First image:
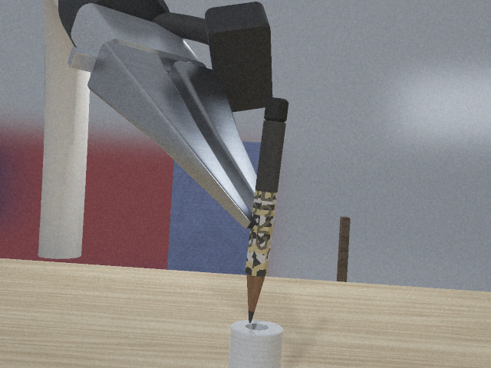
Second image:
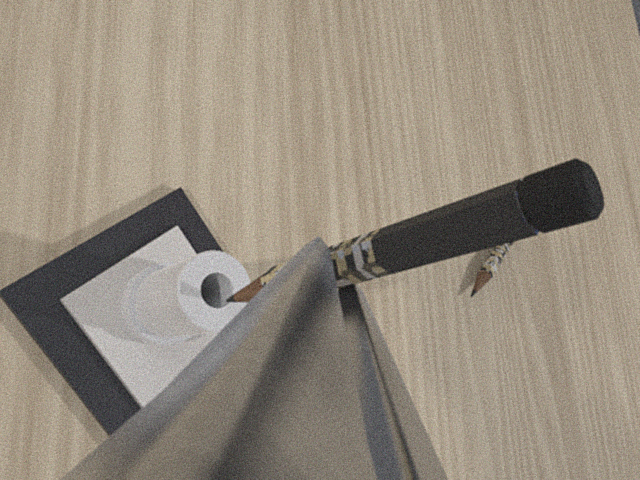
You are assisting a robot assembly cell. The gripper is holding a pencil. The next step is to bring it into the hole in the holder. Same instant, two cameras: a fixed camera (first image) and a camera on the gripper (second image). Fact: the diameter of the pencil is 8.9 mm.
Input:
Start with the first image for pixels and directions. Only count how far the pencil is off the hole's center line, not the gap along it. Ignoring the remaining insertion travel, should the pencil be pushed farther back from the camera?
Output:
Yes.
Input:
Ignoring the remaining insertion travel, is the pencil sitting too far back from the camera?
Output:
No.
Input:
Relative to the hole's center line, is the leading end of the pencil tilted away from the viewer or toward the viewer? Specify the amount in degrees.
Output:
away, 4.7°
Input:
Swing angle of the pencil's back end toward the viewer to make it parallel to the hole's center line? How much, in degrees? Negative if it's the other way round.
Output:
-4.7
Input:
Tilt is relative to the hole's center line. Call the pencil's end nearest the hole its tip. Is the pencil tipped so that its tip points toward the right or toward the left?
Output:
Its tip points toward the left.
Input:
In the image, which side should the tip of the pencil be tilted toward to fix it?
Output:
Right
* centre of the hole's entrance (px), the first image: (257, 326)
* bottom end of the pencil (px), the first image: (249, 322)
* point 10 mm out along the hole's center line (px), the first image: (258, 302)
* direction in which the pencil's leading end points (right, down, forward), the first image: [-0.12, 0.99, 0.07]
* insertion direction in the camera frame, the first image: [-0.06, 1.00, -0.01]
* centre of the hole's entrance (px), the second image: (217, 290)
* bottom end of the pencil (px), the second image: (227, 300)
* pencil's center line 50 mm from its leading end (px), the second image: (372, 255)
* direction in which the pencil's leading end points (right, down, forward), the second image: [-0.68, 0.26, 0.68]
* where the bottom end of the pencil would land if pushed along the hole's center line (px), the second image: (223, 301)
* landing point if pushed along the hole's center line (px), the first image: (249, 327)
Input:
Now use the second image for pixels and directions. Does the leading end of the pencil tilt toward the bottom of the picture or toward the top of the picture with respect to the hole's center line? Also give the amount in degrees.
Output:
down, 2.6°
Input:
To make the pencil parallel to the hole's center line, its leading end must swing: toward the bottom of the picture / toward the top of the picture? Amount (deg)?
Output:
up, 2.6°
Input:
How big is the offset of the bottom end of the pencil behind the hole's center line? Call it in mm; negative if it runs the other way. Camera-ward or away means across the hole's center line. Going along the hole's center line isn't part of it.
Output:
1.1
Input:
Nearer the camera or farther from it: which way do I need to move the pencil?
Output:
Nearer the camera.
